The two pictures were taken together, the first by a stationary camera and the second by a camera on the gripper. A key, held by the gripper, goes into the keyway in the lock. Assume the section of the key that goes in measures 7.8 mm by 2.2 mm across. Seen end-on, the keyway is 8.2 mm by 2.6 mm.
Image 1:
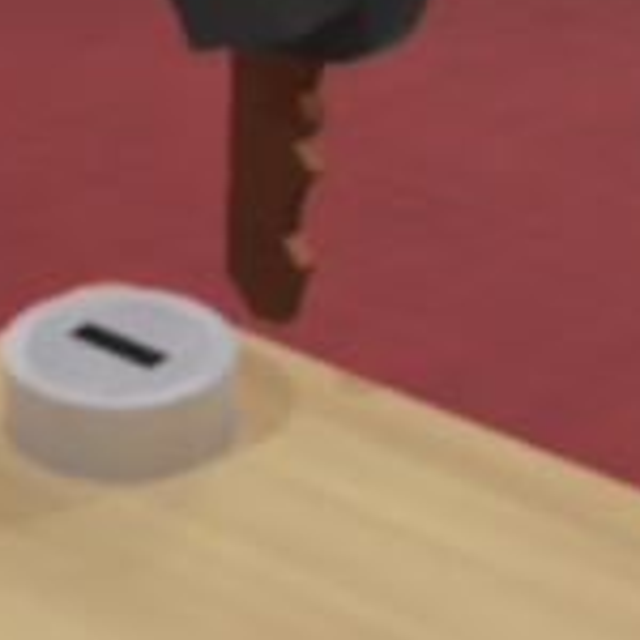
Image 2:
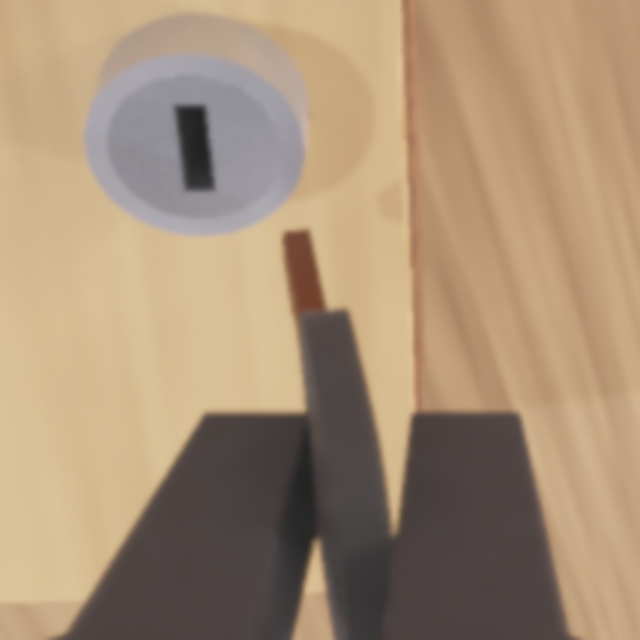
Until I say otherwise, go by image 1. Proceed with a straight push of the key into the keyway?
Not yet. Tilt the key's rear end 3° left and 10° towards the camera, pivoting on its tip. Move the key 11.6 mm left. Then slide it straight in.
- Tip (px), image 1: [274, 318]
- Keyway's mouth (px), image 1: [118, 345]
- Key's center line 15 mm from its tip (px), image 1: [280, 122]
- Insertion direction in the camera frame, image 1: [0.07, 0.94, 0.34]
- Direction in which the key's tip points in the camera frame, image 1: [0.00, 0.98, 0.18]
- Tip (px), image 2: [295, 251]
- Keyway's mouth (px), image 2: [195, 148]
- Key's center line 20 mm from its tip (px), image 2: [325, 399]
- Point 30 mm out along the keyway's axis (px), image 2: [147, 403]
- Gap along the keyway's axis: 2.2 mm
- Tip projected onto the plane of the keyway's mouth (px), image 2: [297, 235]
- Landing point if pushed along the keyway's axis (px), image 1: [275, 344]
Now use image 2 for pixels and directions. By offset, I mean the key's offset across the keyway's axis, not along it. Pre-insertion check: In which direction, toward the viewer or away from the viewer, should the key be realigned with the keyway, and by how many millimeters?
Toward the viewer, 7.2 mm
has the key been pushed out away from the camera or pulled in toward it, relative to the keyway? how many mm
pushed out away from the camera, 7.2 mm
